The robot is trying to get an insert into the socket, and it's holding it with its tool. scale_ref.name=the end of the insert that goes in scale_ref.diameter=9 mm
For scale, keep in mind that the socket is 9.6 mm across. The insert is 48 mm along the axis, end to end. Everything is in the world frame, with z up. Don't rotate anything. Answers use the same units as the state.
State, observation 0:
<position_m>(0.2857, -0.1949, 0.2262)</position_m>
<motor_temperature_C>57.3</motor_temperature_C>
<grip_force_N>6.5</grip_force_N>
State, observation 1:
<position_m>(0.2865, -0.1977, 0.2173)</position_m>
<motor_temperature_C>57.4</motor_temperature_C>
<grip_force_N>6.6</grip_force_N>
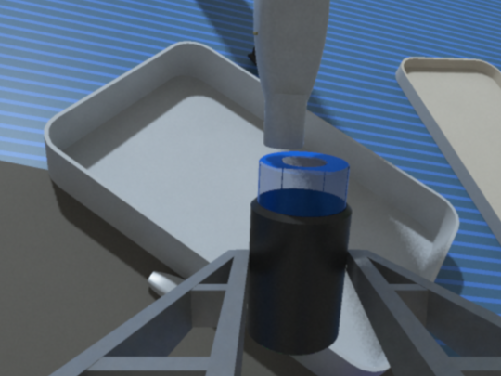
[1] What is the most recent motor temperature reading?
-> 57.4 C
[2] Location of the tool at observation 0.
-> (0.2857, -0.1949, 0.2262)
